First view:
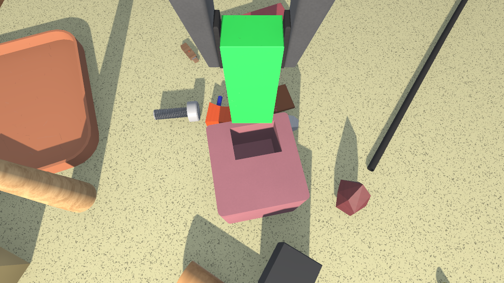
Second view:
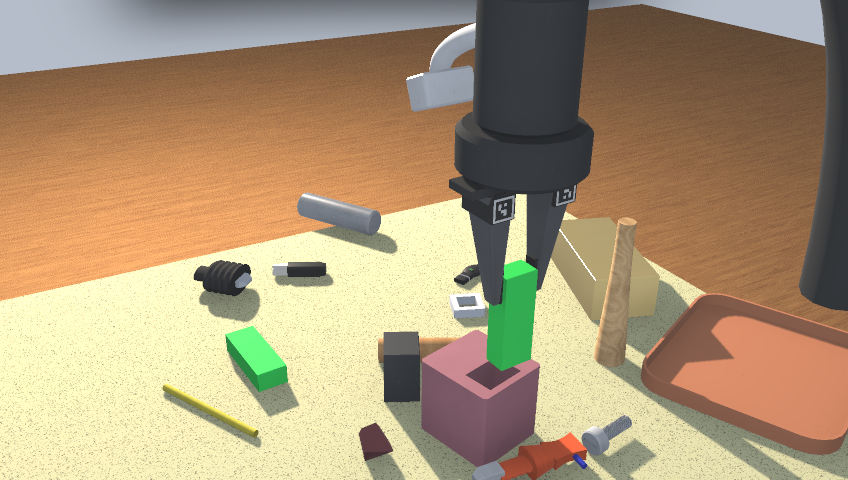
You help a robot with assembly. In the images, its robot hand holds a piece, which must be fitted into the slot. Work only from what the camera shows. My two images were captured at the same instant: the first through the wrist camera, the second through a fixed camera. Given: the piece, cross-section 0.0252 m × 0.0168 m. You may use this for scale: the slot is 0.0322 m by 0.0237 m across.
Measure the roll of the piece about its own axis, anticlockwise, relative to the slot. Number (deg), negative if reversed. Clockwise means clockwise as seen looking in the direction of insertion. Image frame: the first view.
-10.9
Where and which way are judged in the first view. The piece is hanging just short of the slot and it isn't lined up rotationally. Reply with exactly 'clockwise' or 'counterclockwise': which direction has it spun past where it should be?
clockwise
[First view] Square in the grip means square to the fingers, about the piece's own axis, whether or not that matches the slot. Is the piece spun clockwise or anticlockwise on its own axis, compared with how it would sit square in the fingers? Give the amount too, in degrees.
0.0°
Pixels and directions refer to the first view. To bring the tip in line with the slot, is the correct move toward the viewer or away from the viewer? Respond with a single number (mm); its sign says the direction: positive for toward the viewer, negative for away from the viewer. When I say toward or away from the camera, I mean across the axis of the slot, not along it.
12
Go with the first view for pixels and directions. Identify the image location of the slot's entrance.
(255, 139)
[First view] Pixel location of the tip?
(252, 111)
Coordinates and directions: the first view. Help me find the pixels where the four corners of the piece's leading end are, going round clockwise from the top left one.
(232, 100), (271, 100), (271, 123), (232, 123)
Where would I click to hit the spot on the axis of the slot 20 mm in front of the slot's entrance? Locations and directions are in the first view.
(255, 127)
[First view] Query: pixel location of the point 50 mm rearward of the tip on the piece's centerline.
(252, 62)
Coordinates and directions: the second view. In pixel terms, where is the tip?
(508, 359)
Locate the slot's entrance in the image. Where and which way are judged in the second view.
(493, 372)
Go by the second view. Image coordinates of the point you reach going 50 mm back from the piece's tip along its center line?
(512, 296)
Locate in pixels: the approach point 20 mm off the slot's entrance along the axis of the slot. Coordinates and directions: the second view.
(494, 349)
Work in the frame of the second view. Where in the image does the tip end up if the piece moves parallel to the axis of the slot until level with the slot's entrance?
(507, 380)
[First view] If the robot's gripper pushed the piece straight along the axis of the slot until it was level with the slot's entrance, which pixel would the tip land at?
(252, 123)
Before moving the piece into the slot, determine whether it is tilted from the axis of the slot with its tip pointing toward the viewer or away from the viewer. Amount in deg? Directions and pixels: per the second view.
0.0°
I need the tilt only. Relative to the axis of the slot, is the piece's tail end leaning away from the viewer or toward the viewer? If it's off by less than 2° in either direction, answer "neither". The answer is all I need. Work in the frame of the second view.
neither
